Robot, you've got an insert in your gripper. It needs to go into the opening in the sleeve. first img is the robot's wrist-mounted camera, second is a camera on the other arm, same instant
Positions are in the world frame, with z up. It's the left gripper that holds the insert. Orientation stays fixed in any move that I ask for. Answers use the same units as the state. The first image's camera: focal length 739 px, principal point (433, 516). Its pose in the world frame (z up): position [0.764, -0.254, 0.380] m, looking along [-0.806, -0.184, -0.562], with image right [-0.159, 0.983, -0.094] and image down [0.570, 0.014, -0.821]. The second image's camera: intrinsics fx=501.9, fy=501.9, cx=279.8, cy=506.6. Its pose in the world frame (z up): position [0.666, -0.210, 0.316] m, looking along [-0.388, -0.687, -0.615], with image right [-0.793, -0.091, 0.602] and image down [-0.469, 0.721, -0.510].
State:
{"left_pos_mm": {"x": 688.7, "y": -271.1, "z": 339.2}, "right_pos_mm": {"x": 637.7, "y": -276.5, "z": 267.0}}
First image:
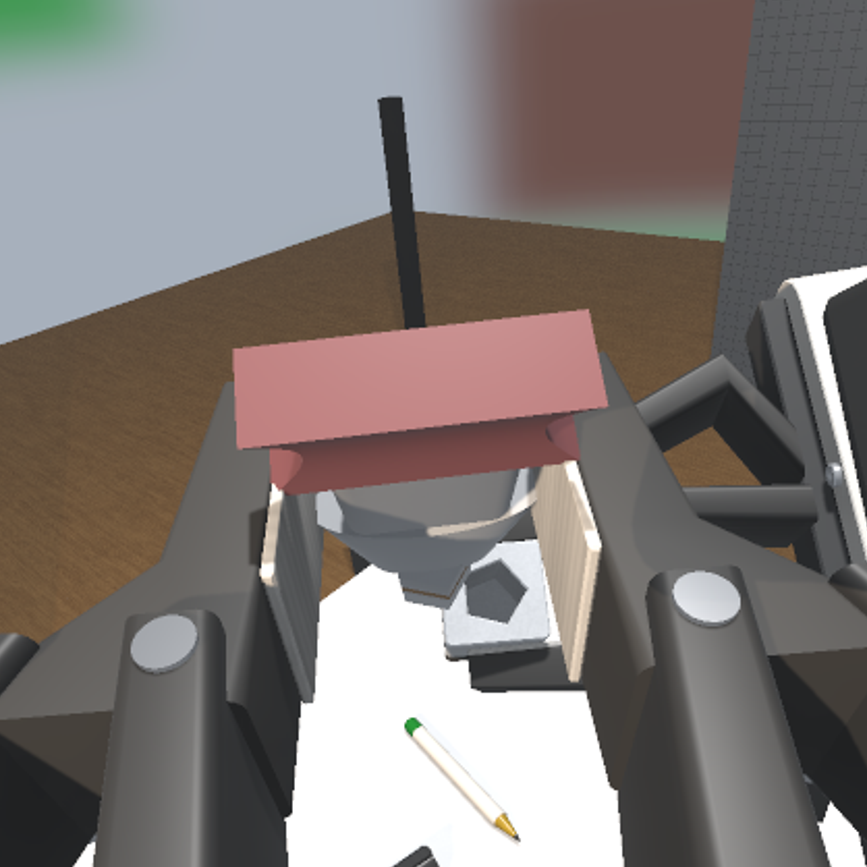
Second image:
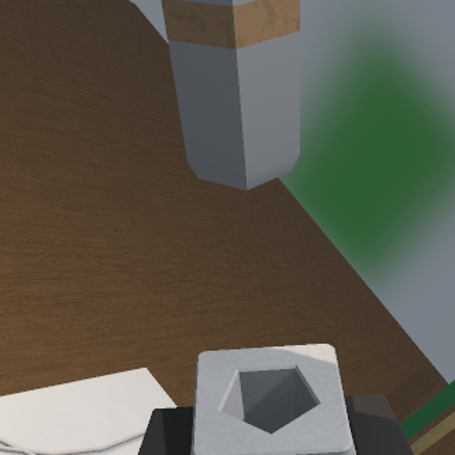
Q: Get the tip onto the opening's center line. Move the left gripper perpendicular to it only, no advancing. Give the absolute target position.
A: {"x": 685.3, "y": -259.3, "z": 339.5}
